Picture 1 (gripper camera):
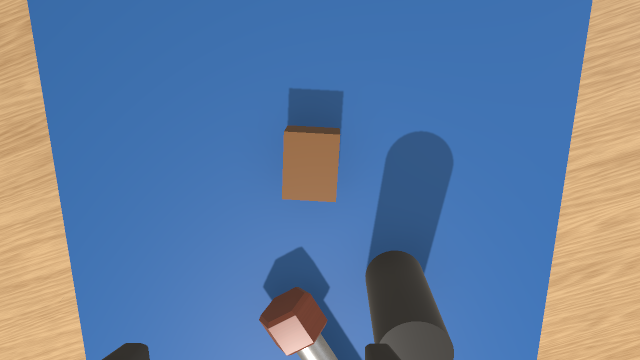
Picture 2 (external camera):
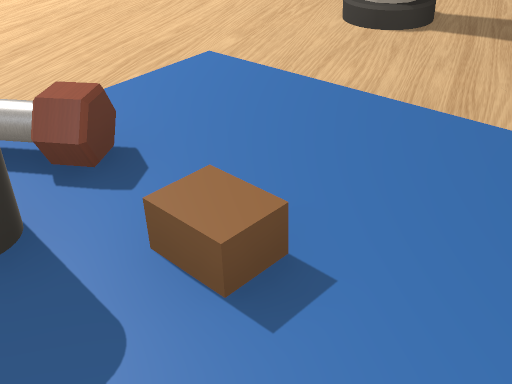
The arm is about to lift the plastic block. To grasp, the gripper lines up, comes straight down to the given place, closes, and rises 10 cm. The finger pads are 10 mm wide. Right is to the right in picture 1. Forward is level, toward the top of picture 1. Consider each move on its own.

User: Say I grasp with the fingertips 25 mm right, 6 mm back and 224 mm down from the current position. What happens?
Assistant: A finger hits the plastic block on the way in.

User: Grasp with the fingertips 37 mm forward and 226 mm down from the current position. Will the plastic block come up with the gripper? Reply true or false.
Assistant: false

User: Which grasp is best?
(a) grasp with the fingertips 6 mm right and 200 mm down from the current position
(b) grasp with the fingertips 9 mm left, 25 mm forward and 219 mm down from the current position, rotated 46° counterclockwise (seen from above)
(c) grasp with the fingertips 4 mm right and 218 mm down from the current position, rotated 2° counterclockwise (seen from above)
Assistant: (c)

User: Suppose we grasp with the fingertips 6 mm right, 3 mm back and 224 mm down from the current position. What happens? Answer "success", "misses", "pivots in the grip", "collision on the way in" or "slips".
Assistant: success

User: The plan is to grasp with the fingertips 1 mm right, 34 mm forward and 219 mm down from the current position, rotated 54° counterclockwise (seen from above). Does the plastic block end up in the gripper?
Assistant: No

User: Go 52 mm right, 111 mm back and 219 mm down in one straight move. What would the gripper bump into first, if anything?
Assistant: The cylinder
